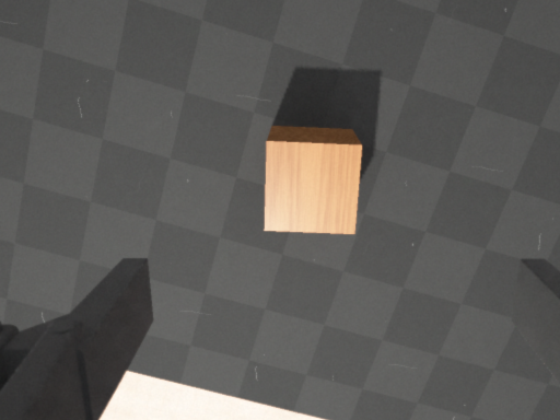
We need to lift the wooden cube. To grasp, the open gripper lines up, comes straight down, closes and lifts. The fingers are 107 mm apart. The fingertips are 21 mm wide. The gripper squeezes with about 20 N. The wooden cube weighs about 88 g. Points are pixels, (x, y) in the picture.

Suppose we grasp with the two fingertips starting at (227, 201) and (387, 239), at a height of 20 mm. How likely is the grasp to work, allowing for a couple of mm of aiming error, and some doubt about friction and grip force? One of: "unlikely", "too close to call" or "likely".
too close to call
